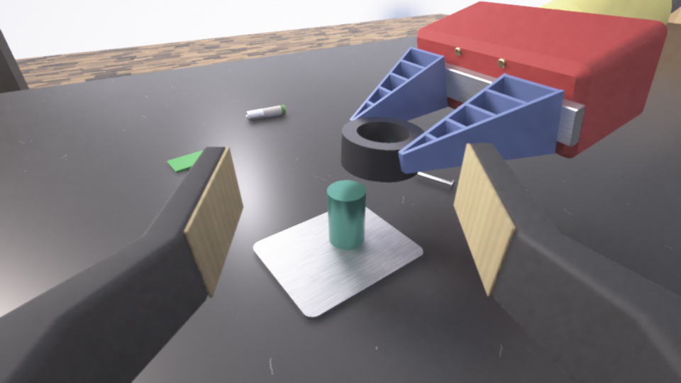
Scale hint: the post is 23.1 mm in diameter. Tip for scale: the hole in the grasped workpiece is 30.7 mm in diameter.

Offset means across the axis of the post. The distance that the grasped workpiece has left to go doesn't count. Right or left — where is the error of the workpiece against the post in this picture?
Right
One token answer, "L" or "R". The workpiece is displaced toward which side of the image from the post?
R
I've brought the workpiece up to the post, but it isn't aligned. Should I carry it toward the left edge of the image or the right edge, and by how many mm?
The left edge, 19.7 mm
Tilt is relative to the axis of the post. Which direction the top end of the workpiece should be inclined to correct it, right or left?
It should be inclined to the left.
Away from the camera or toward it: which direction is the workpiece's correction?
Toward the camera.
